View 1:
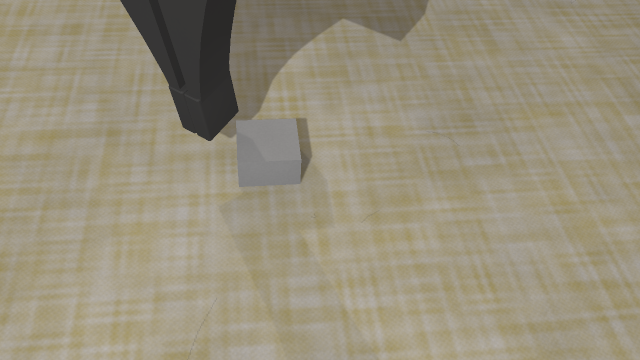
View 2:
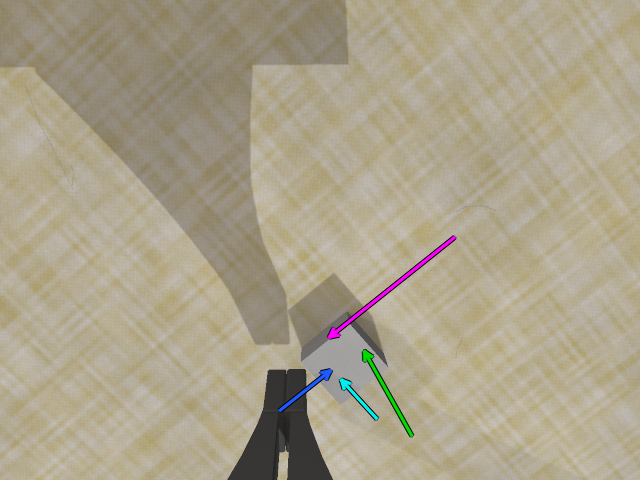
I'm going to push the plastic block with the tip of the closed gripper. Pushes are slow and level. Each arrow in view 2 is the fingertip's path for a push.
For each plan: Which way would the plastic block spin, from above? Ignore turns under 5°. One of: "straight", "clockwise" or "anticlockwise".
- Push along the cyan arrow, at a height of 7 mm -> clockwise
